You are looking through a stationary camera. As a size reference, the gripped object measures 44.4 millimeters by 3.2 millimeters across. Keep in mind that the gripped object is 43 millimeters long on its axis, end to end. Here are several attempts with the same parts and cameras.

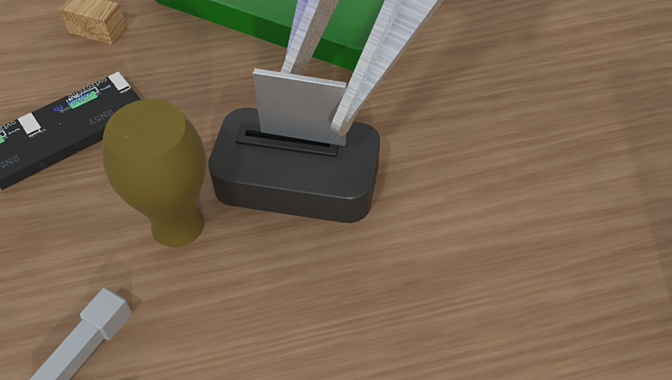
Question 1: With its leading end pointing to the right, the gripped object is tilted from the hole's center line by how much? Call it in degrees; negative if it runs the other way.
0.0
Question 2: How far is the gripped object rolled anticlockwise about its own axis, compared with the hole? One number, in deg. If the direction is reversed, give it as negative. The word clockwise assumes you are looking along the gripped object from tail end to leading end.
-2.0
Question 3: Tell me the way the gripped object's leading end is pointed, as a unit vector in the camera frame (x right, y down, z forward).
[0.01, 0.59, 0.81]

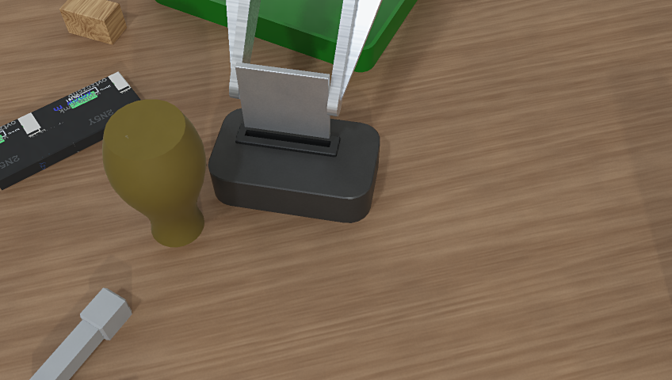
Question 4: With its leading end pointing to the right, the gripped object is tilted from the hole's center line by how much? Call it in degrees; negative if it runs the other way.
-0.2
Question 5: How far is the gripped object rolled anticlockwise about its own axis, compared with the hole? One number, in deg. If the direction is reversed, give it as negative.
0.0
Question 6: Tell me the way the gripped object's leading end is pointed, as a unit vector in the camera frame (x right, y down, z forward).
[0.00, 0.59, 0.81]

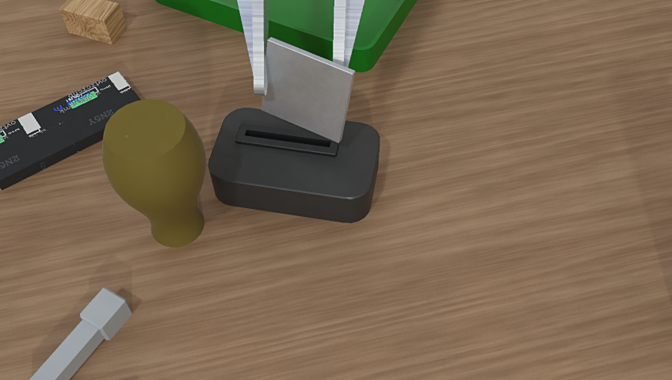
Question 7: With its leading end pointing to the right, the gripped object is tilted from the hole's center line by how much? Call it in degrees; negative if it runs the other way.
-9.3
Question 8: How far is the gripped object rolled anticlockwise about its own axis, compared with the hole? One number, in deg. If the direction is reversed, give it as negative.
-15.3
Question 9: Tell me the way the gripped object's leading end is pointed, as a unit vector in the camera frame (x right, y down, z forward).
[-0.14, 0.69, 0.71]

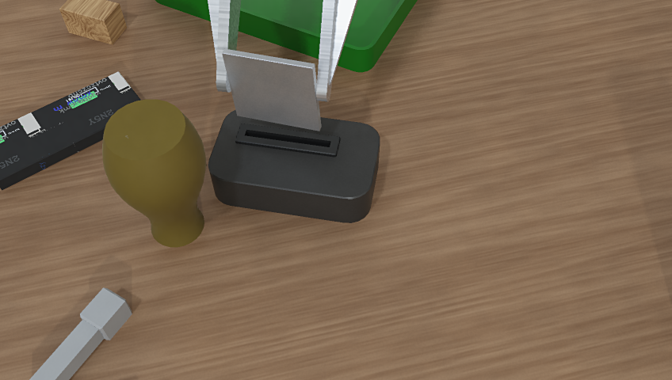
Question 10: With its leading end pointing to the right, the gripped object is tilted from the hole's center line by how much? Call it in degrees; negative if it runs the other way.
2.7
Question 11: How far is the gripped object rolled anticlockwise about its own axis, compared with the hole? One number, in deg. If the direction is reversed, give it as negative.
-6.1
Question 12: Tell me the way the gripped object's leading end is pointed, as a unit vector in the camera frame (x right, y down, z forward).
[0.06, 0.60, 0.80]

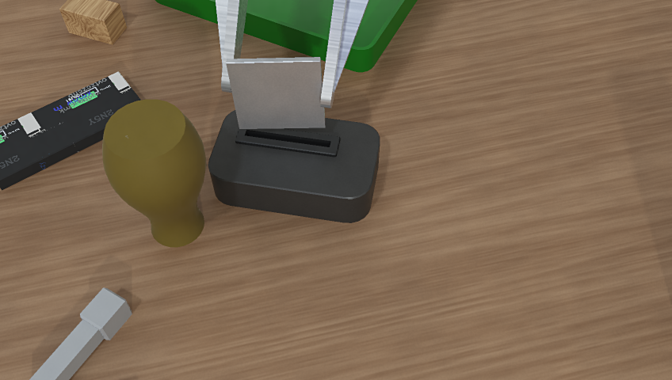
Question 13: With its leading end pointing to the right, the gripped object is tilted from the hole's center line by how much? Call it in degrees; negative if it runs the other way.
1.7
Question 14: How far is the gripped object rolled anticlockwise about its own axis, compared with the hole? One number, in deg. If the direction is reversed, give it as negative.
9.0
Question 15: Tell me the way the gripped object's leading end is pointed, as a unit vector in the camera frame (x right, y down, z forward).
[0.05, 0.66, 0.75]
